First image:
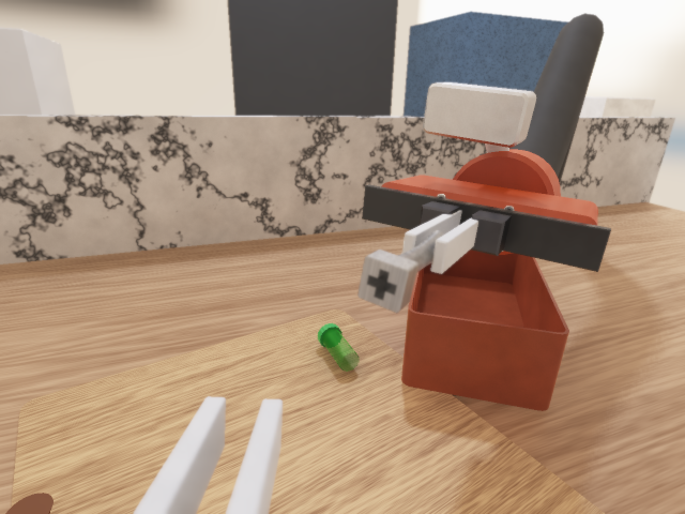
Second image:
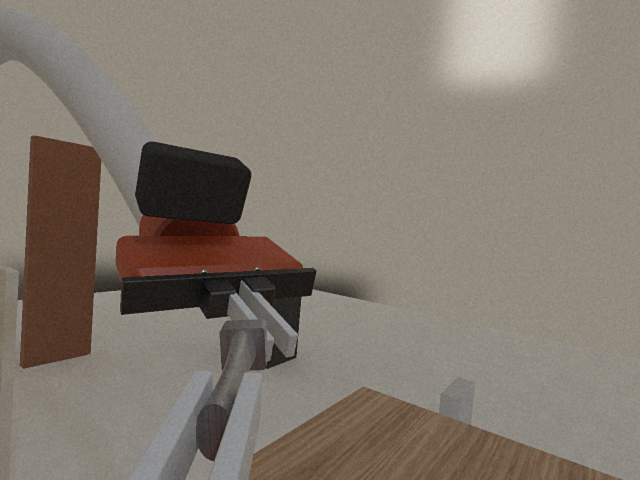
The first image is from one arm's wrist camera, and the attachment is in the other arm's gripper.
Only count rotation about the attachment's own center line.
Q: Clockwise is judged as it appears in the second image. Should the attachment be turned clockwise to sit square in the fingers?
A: yes

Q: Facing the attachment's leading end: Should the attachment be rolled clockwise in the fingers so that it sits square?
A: no

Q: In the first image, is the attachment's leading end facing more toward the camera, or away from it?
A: toward

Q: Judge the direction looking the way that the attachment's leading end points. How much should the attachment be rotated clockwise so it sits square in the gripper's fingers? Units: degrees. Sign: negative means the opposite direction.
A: 5
